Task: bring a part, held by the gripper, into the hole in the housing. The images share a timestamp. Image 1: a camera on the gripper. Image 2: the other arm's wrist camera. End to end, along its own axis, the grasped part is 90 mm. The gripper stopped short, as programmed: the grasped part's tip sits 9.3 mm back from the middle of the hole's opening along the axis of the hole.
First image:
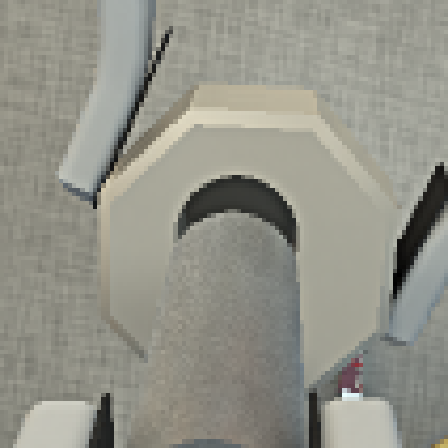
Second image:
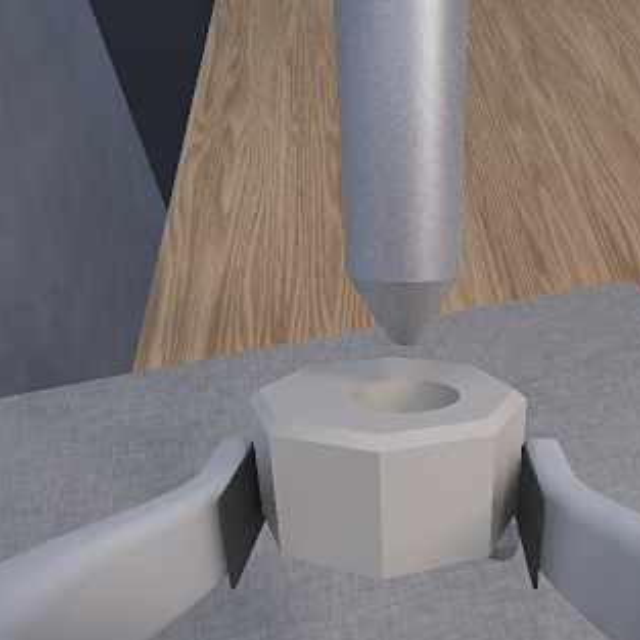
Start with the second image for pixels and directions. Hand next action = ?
It's lined up and straight, so push it straight in.
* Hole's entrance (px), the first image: (236, 238)
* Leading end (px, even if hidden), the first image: (235, 255)
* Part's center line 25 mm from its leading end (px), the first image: (230, 308)
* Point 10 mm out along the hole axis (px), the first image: (234, 257)
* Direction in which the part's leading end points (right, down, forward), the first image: [0.01, -0.46, 0.89]
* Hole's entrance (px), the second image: (405, 394)
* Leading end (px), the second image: (404, 342)
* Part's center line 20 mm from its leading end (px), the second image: (403, 215)
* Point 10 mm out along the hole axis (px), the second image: (404, 338)
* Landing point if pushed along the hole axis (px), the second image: (405, 394)
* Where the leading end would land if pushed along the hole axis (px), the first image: (236, 238)
